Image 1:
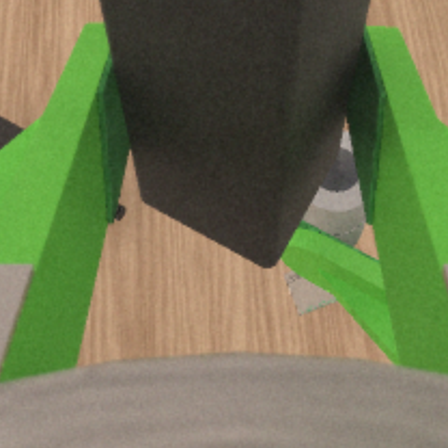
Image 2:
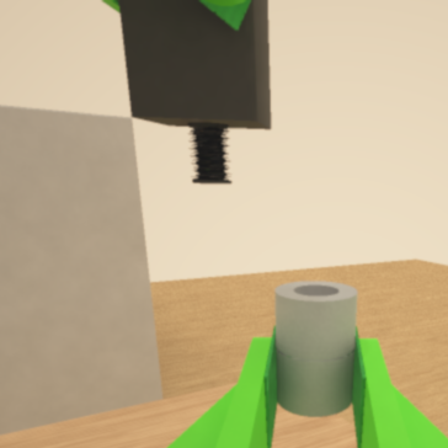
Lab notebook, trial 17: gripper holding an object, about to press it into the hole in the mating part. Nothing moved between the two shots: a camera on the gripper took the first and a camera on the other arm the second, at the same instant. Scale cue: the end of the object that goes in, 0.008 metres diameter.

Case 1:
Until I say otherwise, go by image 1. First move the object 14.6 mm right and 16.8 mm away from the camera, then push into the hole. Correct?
Yes. It's already straight, so go ahead.
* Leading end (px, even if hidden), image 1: [241, 201]
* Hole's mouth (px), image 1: [335, 168]
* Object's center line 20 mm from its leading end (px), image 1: [242, 139]
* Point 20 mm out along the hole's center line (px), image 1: [348, 114]
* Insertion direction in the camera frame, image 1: [-0.05, 0.55, 0.83]
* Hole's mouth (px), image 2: [316, 290]
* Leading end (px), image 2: [212, 183]
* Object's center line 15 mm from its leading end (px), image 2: [206, 96]
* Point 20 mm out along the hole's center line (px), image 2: [317, 181]
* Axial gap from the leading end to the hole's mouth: 18.8 mm
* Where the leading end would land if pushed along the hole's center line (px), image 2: [218, 278]
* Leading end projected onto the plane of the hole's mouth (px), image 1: [241, 246]
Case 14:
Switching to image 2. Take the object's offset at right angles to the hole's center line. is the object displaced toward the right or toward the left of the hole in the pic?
toward the left
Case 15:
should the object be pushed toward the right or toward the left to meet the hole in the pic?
toward the right
